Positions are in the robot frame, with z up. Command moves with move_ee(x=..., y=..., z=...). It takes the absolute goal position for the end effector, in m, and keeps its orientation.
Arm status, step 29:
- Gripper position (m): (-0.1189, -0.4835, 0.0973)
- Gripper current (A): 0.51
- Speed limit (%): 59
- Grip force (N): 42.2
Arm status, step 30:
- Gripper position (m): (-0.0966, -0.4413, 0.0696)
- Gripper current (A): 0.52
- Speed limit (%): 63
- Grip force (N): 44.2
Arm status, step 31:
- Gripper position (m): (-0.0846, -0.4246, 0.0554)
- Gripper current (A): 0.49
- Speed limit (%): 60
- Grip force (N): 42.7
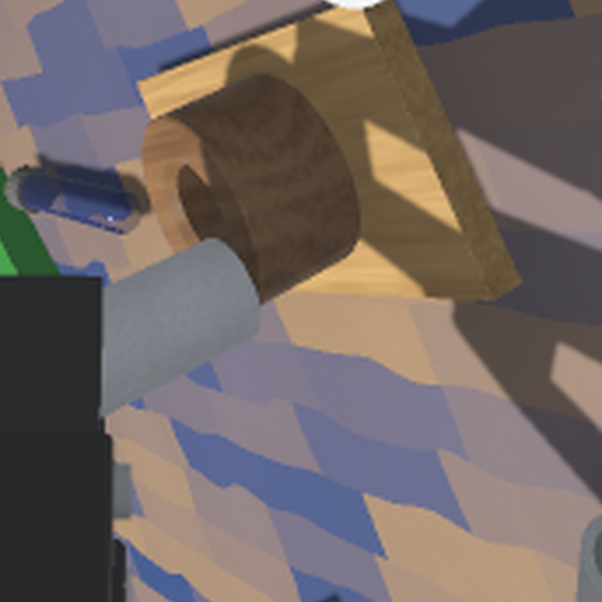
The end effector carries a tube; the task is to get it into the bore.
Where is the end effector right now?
(-0.0846, -0.4246, 0.0554)
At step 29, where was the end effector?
(-0.1189, -0.4835, 0.0973)
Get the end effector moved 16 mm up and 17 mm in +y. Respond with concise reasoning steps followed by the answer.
Now at (-0.0846, -0.4246, 0.0554)
Move by (0.0000, 0.0170, 0.0160)
x: -0.0846 + 0.0000 = -0.0846
y: -0.4246 + 0.0170 = -0.4076
z: 0.0554 + 0.0160 = 0.0714
So: move_ee(x=-0.0846, y=-0.4076, z=0.0714)
